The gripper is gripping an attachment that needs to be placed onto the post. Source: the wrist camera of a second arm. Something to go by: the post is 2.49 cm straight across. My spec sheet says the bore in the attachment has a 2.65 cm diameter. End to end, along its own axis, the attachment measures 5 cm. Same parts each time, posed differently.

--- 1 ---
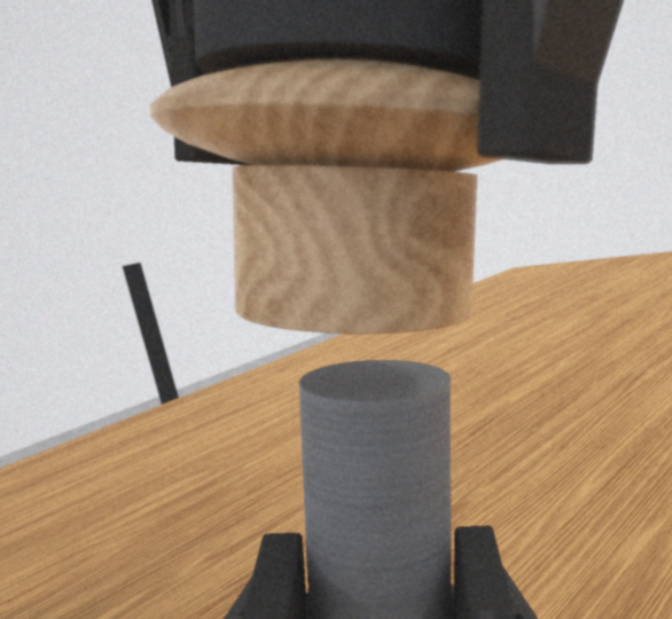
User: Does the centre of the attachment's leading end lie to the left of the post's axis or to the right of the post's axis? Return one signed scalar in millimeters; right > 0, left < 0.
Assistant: -2.9
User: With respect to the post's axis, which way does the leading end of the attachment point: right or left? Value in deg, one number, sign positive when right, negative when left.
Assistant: -2
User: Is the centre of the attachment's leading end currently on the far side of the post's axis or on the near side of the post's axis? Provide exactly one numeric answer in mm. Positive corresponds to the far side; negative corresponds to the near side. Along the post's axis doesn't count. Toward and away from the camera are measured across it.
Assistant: -3.5
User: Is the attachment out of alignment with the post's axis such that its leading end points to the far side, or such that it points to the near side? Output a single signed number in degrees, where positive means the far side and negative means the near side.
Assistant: 0
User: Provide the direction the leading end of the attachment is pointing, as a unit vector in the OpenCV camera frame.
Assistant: [-0.03, 0.98, 0.17]
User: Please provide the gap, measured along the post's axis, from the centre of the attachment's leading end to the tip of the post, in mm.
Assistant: 12.1

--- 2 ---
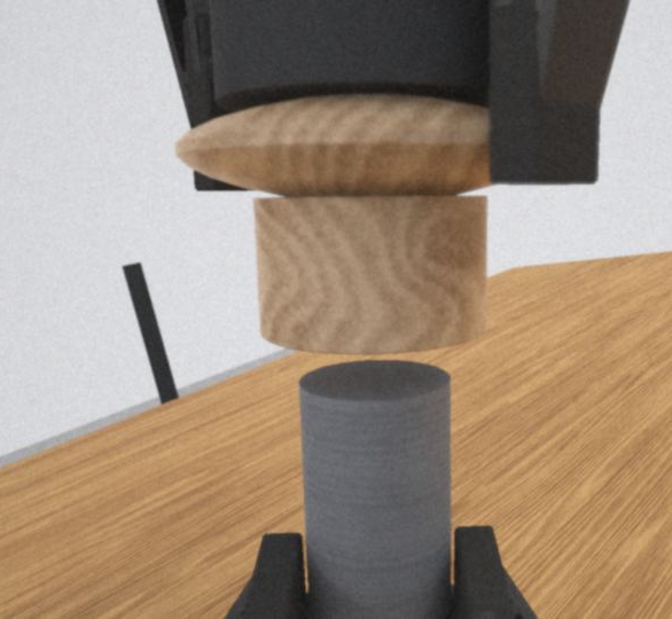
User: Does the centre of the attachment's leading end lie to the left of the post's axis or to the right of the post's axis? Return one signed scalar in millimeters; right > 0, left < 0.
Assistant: 0.1
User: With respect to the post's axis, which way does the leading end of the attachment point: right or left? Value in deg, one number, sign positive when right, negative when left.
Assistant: 0
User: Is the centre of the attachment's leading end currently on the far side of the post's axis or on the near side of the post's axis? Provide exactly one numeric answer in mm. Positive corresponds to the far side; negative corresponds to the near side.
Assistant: 0.1
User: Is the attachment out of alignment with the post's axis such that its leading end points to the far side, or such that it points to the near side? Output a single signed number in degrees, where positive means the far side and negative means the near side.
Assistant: 0
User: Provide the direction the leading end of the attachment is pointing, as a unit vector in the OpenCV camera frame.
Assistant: [0.01, 0.99, 0.17]
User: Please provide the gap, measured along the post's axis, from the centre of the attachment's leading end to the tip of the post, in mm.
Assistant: 8.3

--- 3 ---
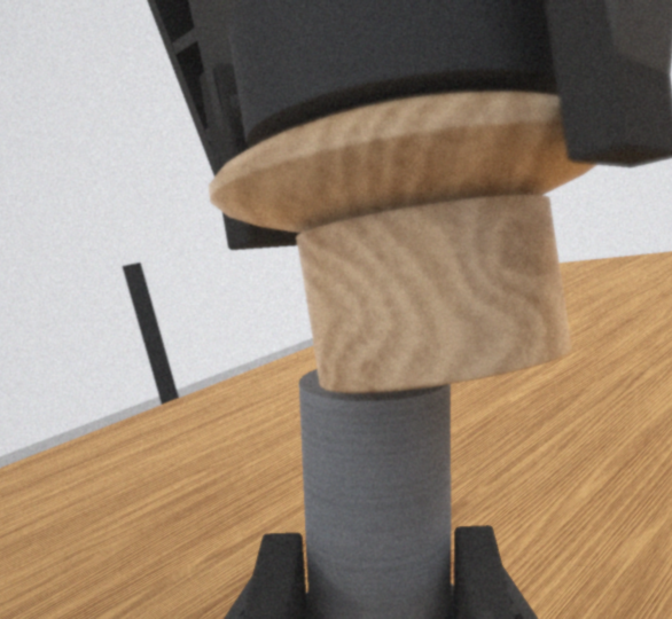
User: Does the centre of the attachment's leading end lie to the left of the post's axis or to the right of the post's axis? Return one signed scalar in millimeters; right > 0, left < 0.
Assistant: 10.8
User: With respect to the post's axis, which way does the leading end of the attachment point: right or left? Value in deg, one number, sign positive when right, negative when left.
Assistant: 8
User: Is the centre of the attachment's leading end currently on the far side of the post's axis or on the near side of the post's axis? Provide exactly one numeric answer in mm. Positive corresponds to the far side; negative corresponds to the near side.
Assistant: -12.5
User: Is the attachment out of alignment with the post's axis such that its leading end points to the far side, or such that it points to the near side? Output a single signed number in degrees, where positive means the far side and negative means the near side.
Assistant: -8
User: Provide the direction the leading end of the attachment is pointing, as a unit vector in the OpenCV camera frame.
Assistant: [0.15, 0.99, 0.04]
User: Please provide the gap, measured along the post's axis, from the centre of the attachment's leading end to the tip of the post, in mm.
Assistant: 5.3

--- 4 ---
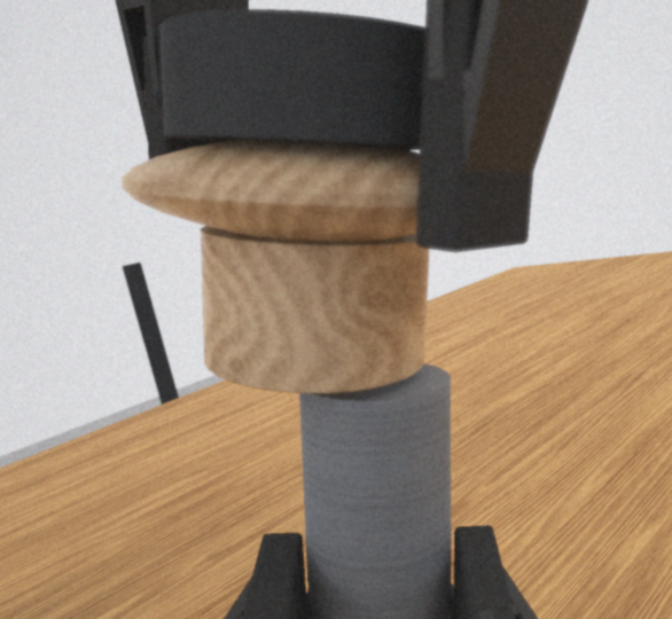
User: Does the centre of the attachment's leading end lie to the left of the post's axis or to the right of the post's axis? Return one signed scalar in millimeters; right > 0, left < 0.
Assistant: -9.6
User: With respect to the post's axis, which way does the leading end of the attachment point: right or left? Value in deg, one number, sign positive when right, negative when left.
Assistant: -3
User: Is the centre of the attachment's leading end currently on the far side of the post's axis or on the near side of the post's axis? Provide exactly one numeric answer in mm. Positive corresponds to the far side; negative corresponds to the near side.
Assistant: 4.0
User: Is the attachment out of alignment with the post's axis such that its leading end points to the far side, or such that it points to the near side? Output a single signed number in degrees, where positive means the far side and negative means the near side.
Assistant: 3
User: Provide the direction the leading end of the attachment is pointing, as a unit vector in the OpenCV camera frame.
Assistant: [-0.04, 0.98, 0.22]
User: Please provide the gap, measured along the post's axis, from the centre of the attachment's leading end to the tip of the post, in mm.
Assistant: 3.0
